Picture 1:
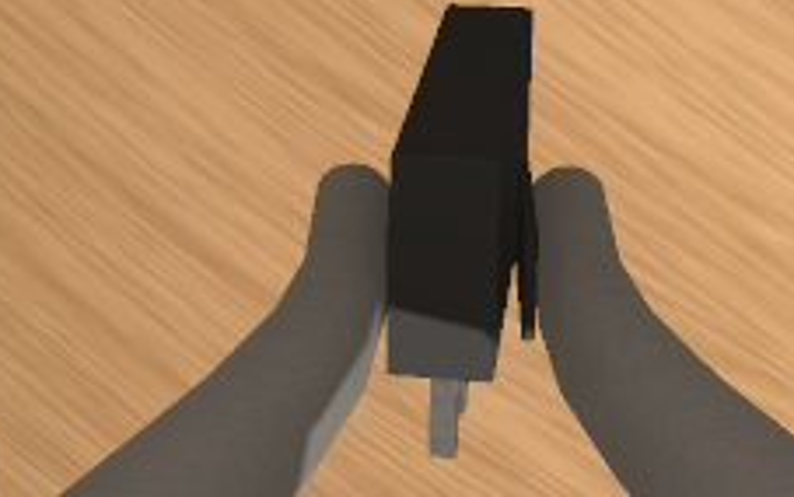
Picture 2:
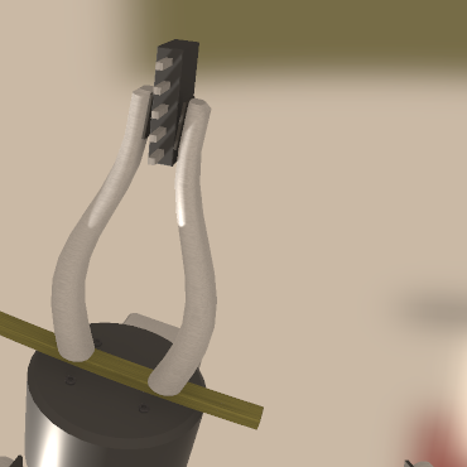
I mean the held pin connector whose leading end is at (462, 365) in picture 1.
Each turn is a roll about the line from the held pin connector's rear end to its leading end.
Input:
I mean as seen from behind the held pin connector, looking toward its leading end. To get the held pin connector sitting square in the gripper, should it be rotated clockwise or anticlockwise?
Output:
Anticlockwise
